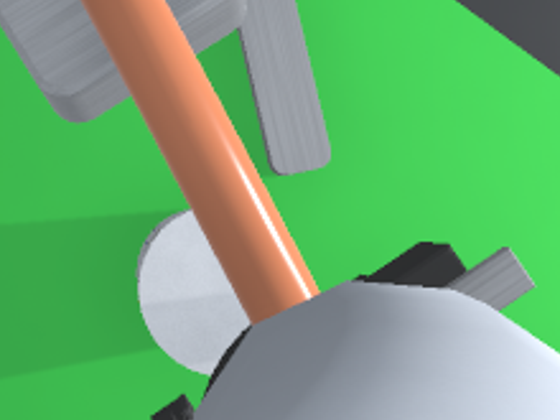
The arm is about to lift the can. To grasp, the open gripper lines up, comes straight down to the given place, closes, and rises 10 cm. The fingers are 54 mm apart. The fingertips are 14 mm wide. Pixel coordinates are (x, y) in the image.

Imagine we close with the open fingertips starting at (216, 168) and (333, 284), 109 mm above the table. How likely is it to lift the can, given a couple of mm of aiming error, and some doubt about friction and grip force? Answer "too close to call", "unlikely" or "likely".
unlikely
